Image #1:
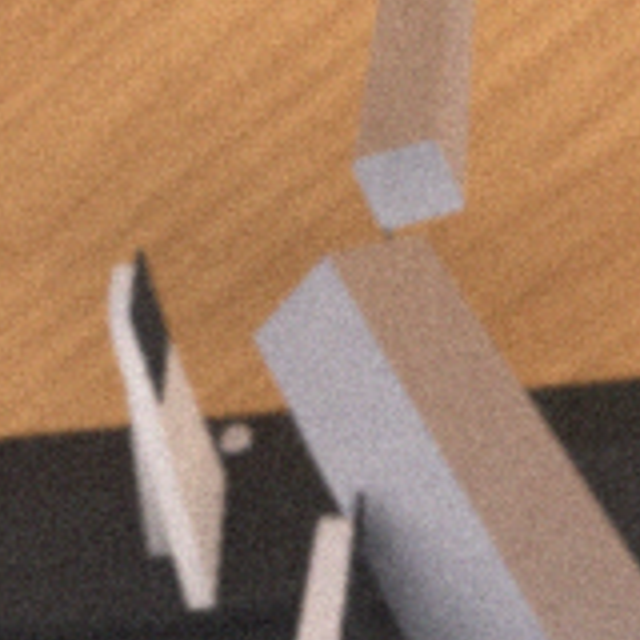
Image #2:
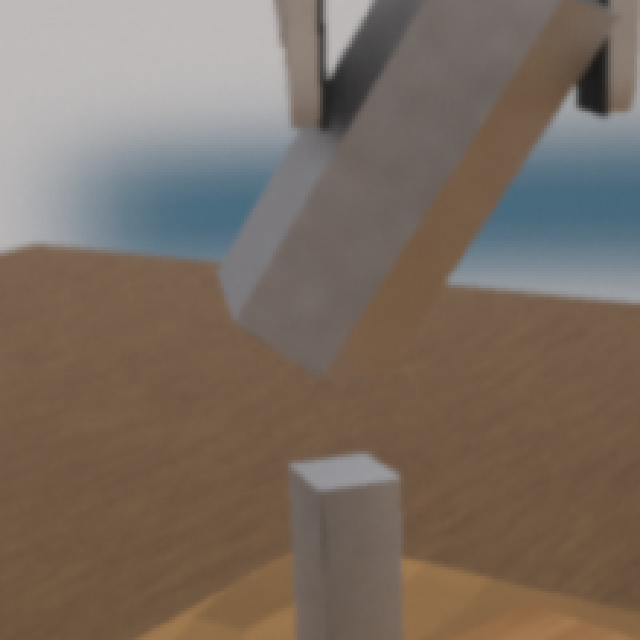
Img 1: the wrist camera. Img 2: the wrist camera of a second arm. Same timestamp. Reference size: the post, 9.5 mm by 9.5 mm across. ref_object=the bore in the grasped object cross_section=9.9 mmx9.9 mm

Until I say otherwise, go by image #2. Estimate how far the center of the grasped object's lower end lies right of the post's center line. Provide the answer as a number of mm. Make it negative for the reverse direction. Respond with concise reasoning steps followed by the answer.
Leading end at (297, 327), post at (343, 471)
Gap along the axis ≈ 16.8 mm
Pushed straight on, it lands at (303, 477)
Its miss has a component of 40.4 px left
Scale that way ≈ 9.25 px/mm
Offset = 40.4 / 9.25 = 4.4 mm
Final answer: -4.4

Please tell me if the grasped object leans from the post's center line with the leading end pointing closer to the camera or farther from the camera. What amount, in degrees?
farther, 12°

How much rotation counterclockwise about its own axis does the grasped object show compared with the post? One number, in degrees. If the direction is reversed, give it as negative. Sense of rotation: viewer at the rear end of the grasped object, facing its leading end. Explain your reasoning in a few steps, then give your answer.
Across its leading end, its midline runs from (220, 277) to (376, 377)
Matched to the post, that would run from (218, 300) to (372, 352)
So it's rolled about 34° clockwise
Final answer: -34

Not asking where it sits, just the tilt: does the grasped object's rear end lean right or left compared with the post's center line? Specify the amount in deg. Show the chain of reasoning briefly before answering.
Leading end at (297, 327)
30 mm back along its center line: (445, 86)
If it were straight, that would be at (287, 42)
The difference has a component of 155.1 px right
At about 10.06 px/mm, that's 155.1 / 10.06 = 15.4 mm
Its rear end leans asin(15.4 / 30) = 31° that way, so its leading end points left
Final answer: right, 31°

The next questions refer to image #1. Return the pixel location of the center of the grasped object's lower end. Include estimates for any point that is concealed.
(351, 309)

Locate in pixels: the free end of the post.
(408, 185)

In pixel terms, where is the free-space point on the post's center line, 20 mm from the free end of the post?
(394, 320)

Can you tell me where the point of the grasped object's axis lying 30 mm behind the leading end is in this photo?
(506, 580)

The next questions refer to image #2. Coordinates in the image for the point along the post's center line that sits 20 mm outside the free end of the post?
(337, 292)

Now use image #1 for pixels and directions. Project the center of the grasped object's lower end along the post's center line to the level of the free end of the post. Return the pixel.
(366, 197)
